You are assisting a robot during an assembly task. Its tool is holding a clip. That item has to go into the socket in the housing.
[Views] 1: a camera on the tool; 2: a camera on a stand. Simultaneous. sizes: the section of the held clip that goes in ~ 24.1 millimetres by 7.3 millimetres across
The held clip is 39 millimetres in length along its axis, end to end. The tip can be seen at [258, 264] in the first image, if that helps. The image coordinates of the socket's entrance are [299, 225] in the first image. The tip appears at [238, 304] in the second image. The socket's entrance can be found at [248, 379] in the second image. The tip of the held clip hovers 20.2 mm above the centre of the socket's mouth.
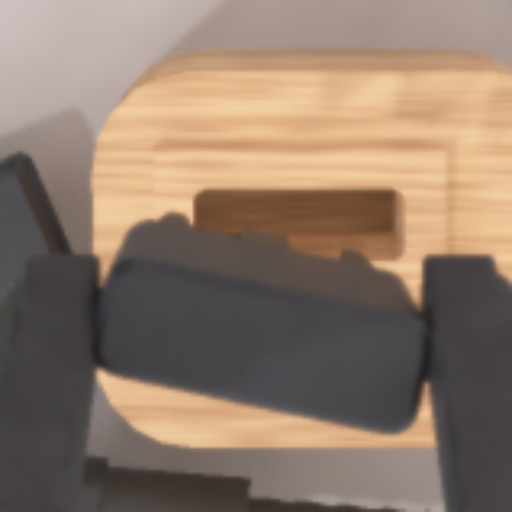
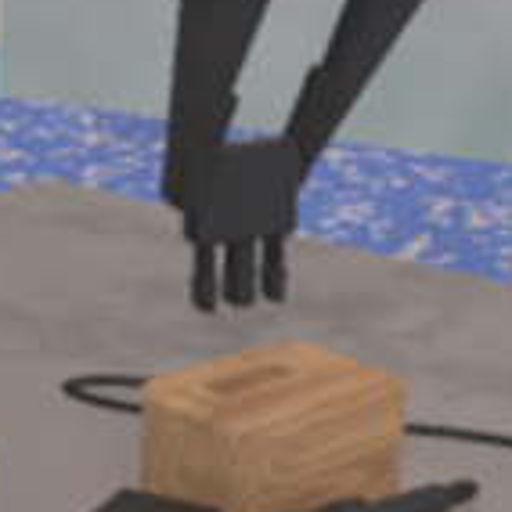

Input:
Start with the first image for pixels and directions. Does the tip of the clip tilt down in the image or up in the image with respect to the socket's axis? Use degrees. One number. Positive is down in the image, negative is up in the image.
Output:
3

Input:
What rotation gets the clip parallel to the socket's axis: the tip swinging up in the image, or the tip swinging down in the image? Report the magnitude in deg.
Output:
up, 3°

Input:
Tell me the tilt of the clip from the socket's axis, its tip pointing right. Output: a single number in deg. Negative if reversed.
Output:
-1

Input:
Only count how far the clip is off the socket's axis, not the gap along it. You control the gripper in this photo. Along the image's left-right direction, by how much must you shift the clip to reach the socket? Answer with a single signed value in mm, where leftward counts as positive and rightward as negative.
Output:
-4.8 mm

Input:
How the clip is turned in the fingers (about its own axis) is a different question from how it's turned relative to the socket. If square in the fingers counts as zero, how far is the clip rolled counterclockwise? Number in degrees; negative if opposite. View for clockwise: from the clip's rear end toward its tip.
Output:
-12

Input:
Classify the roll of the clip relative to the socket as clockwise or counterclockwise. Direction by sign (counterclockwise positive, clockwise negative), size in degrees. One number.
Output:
-12

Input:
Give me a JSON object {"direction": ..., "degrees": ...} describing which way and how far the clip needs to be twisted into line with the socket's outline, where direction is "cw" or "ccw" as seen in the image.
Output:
{"direction": "ccw", "degrees": 12}
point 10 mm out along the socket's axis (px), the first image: [301, 242]
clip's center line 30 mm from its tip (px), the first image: [261, 325]
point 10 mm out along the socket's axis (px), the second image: [250, 340]
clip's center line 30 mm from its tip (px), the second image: [241, 181]
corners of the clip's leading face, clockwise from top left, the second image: [191, 307], [268, 295], [284, 302], [207, 314]
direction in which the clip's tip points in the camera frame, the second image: [-0.01, 0.95, 0.31]
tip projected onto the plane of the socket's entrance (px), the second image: [234, 383]
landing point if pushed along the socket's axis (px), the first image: [259, 226]

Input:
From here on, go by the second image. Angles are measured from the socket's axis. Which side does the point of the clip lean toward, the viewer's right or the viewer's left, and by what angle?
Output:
The viewer's right, 2°
